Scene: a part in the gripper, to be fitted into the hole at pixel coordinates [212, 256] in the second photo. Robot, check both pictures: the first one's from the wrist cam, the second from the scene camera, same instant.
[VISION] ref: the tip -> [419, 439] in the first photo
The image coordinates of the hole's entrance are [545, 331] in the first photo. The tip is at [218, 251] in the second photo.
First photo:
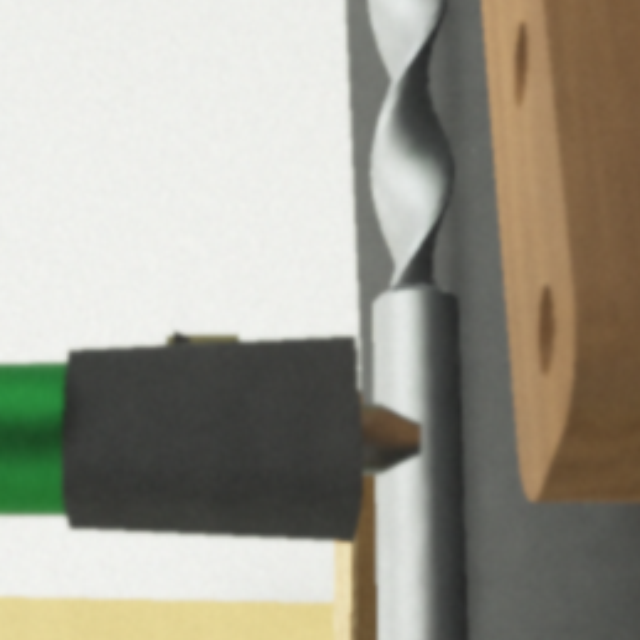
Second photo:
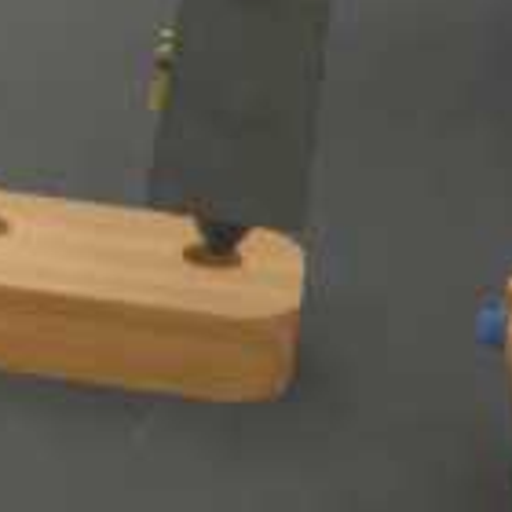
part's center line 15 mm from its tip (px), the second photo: [240, 109]
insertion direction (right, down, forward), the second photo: [-0.06, 0.92, 0.38]
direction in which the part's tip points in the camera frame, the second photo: [-0.09, 0.93, 0.34]
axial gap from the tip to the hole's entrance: 7.4 mm
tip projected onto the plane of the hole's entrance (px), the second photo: [209, 318]
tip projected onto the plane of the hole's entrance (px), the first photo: [514, 438]
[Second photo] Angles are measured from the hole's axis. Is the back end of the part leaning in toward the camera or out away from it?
away
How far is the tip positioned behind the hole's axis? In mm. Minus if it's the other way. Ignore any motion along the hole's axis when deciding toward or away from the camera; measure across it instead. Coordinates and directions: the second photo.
-15.5
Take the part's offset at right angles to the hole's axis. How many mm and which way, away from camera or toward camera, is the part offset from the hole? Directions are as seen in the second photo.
15.5 mm toward the camera.
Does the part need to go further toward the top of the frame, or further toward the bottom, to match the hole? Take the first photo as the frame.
Further toward the top
